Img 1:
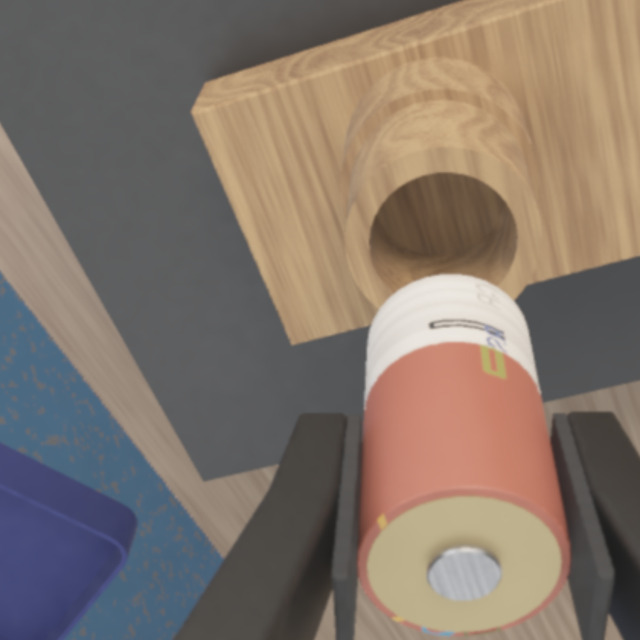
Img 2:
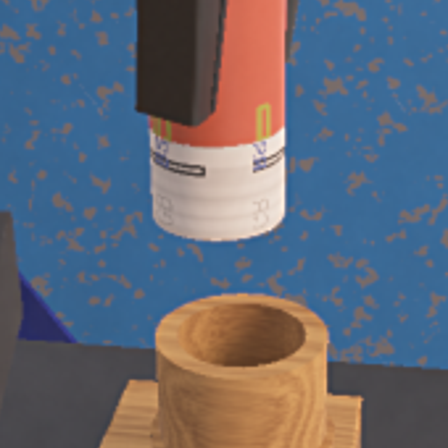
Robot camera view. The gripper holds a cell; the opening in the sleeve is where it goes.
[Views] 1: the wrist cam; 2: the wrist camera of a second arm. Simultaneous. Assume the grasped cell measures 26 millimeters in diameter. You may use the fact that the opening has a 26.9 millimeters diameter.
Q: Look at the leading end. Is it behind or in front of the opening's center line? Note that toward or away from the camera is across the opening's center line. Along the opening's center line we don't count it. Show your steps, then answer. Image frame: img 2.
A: Img 2: leading end at (218, 214), opening at (241, 333)
Img 1: leading end at (448, 345), opening at (443, 244)
Let g be the gap along the axis, d the offset away from img 2's camera, and s the offset to the right in img 2
s ≈ -4.3 mm
In img 2 it looks 23.9 mm out along the axis: 0.87 g + 0.5 d = 23.9
In img 1 it looks -0.5 mm across the axis (right is positive): -0.94 d - 0.34 s = -0.5
Solving: g = 26.3 mm, d = 2.1 mm
Answer: behind
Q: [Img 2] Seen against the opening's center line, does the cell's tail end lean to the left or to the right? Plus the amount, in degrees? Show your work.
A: Leading end at (218, 214)
20 mm back along its center line: (216, 119)
If it were straight, that would be at (216, 119)
The difference has a component of 0.0 px to the right
At about 5.22 px/mm, that's 0.0 / 5.22 = 0.0 mm
Its tail end leans asin(0.0 / 20) = 0° that way
Answer: 0 degrees
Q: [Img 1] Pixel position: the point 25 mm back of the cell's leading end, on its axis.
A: (454, 441)
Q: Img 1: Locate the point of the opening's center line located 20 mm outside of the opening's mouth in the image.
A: (447, 300)
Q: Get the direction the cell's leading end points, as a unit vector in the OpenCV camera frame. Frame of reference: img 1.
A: [0.00, -0.64, 0.77]
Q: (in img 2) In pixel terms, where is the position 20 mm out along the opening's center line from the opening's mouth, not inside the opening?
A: (240, 247)
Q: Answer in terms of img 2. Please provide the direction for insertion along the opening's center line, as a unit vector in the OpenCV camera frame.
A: [0.02, 0.88, 0.47]
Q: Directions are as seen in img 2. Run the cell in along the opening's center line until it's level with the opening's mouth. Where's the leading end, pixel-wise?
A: (220, 329)
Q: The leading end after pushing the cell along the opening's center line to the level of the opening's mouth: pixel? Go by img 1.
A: (442, 268)
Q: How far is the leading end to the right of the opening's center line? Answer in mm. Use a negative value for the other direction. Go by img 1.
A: -0.4
